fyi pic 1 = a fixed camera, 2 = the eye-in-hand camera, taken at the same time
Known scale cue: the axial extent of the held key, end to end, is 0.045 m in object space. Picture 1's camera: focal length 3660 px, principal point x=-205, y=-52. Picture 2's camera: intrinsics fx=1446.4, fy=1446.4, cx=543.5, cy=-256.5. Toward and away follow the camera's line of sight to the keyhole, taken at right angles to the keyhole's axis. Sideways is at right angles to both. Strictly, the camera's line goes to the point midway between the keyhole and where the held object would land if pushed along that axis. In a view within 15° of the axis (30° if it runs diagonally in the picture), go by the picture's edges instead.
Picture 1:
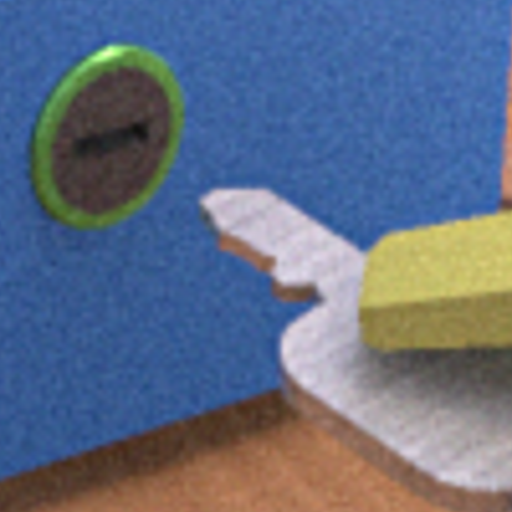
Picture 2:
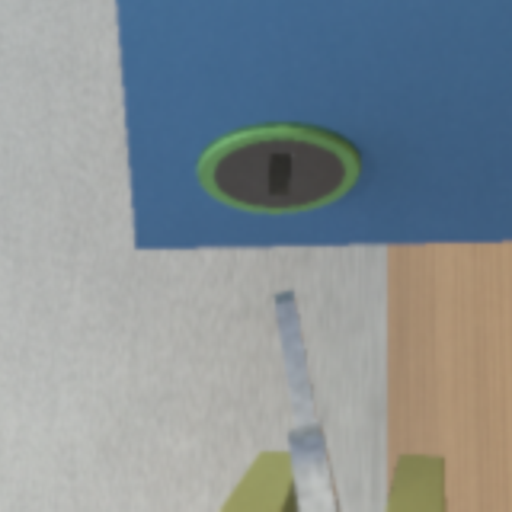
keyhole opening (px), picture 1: x=112, y=140
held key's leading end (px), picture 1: x=209, y=202
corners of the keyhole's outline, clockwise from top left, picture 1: x=74, y=139, x=149, y=118, x=148, y=142, x=73, y=163
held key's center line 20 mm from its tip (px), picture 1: x=370, y=309
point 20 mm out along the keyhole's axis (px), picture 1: x=252, y=212
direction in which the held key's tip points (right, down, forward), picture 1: [-0.63, -0.43, 0.65]
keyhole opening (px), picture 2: x=279, y=174
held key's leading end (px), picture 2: x=285, y=298
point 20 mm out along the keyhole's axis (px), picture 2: x=274, y=349
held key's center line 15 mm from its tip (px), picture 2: x=309, y=434
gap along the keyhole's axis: 14.4 mm
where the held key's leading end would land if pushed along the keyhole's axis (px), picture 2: x=288, y=175
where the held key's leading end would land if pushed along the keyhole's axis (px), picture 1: x=109, y=150
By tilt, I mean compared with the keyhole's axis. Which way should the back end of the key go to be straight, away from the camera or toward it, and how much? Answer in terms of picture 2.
Away from the camera, 5.5 degrees.
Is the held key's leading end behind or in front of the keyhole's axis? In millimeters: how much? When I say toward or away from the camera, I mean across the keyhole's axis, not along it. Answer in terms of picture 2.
0.3 mm behind
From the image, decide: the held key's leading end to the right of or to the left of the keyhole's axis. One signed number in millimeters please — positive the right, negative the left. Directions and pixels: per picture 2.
1.0
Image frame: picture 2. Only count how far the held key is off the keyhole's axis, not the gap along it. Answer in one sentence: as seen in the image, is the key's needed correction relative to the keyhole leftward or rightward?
Its needed correction is leftward.
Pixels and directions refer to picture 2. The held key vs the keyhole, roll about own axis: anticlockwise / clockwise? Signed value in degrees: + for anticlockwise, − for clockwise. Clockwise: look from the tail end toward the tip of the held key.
8.3
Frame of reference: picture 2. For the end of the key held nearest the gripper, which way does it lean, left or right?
right
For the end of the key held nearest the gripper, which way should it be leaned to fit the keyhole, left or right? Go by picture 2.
left
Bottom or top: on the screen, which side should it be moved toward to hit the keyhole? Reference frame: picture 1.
top
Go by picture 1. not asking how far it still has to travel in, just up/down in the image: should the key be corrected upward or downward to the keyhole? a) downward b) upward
b
